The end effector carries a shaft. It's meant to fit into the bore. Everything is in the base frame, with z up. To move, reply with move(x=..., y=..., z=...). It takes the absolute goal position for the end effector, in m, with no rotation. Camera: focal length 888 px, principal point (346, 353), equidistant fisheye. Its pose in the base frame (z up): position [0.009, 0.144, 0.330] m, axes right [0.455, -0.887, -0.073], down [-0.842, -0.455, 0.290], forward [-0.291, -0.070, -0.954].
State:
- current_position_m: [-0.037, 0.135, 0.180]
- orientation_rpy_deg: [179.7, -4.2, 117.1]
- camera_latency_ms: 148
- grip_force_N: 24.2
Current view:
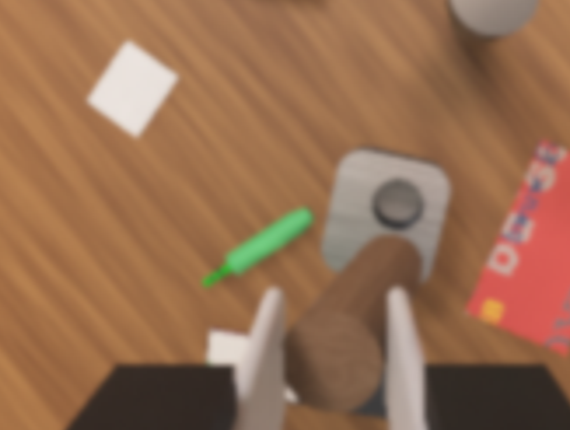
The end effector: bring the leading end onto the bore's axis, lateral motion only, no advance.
move(x=-0.031, y=0.137, z=0.180)
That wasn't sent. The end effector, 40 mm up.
move(x=-0.037, y=0.135, z=0.220)
